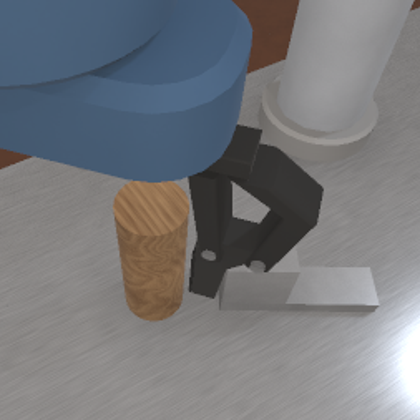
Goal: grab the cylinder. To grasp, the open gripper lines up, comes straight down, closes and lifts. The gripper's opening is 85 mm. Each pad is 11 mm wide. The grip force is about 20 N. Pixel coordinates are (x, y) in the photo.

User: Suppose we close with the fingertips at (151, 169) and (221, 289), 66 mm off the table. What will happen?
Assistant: It slips out as the fingers close.
